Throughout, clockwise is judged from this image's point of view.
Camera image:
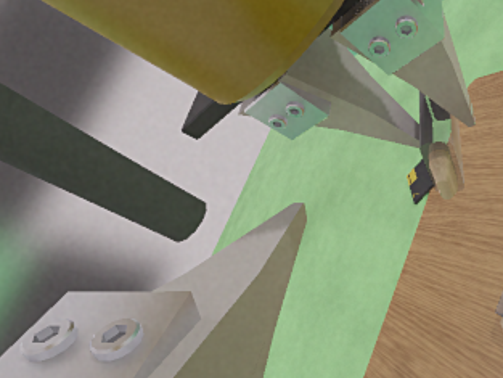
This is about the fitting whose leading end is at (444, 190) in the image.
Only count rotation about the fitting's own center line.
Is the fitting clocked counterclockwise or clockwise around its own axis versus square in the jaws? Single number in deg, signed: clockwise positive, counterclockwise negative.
25
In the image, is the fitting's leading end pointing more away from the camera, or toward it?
toward
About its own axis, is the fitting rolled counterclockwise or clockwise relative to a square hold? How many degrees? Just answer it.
clockwise, 25 degrees
